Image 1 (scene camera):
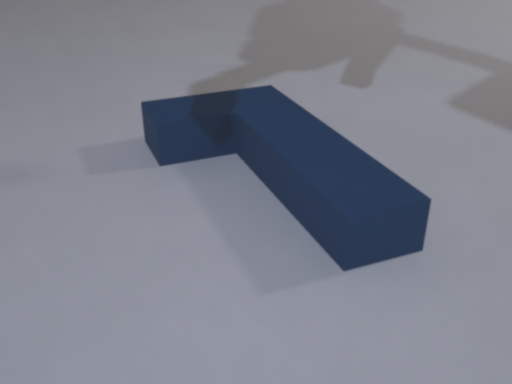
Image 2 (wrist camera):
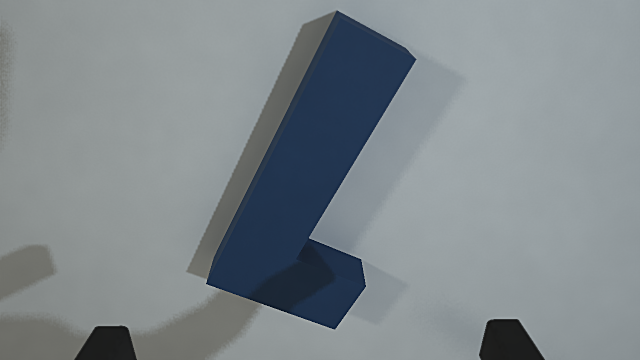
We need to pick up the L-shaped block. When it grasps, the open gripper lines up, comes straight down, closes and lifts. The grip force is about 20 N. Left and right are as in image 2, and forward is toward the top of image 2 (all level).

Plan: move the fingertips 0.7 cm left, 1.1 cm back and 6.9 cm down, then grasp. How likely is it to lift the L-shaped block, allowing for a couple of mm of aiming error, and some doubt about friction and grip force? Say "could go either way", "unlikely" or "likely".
could go either way
